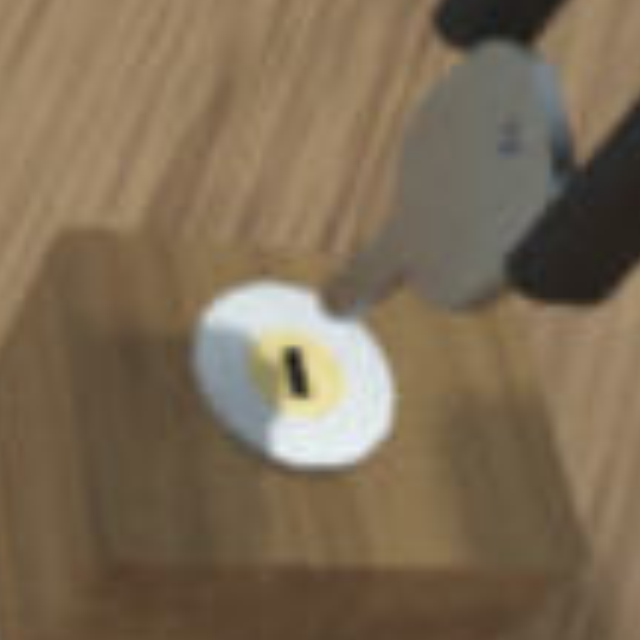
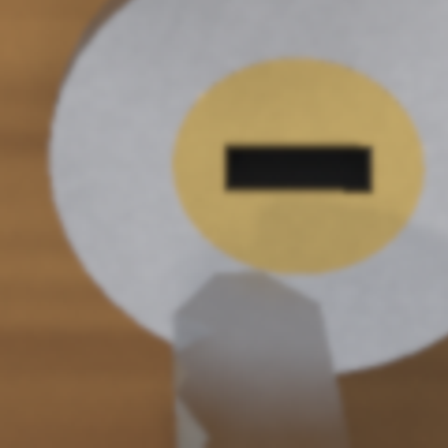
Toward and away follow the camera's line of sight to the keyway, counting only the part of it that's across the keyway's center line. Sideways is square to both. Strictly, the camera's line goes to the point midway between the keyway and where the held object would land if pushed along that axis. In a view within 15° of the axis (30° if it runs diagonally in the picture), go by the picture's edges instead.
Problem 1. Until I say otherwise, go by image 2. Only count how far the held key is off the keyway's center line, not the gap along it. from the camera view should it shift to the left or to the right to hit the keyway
to the right
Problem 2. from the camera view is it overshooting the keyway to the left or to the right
to the left
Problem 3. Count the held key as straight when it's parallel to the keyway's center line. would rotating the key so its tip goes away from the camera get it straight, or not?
no
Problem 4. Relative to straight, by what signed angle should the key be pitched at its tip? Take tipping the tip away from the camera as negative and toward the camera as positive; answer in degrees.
+6°
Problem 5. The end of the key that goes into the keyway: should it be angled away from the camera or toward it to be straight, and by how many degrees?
Toward the camera, 6°
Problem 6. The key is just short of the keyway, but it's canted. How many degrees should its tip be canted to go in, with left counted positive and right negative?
-7°
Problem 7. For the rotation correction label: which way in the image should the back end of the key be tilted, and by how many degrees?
Left, 7°
